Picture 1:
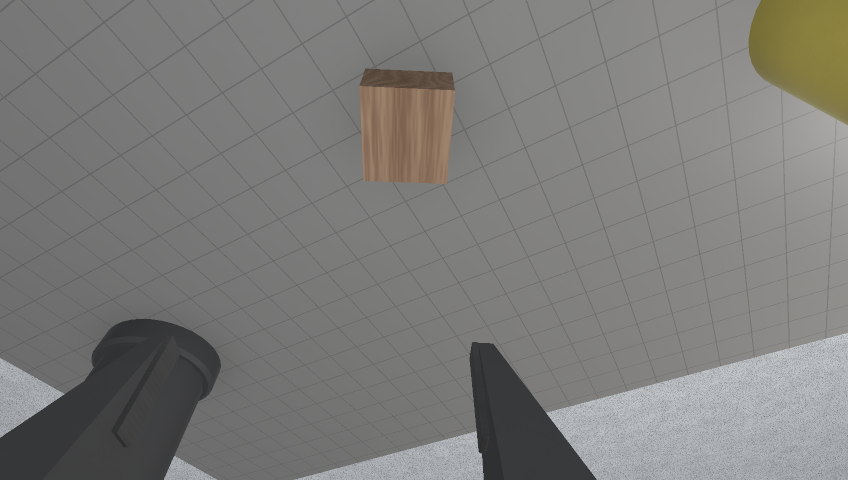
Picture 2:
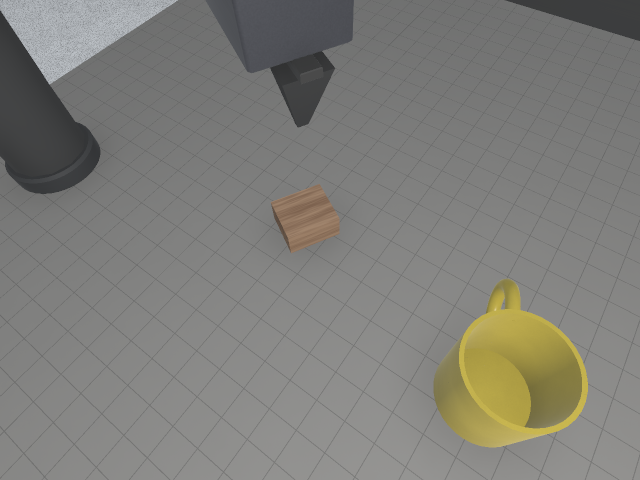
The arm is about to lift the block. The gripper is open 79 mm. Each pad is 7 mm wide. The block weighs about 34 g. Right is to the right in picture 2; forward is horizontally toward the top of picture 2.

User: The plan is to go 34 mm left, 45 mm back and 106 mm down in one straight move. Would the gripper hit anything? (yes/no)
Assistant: no
